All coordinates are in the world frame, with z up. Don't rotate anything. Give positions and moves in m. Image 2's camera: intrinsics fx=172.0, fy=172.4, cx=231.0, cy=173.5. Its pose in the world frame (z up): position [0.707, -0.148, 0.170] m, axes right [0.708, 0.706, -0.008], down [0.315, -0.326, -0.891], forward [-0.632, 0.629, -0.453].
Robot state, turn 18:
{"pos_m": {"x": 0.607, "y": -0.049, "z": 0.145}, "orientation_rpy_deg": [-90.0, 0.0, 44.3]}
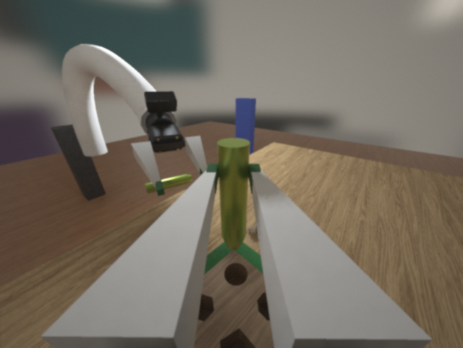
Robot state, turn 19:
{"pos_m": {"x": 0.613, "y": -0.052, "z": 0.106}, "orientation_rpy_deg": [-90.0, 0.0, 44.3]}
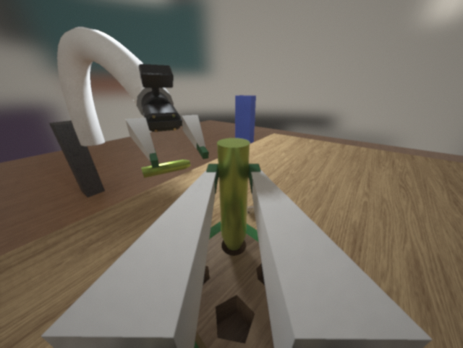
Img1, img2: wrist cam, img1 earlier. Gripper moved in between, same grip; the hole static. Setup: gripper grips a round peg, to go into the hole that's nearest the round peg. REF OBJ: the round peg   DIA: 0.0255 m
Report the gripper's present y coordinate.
-0.052 m
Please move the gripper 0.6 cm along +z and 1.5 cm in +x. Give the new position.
{"x": 0.628, "y": -0.052, "z": 0.112}
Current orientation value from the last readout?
[-90.0, 0.0, 44.3]
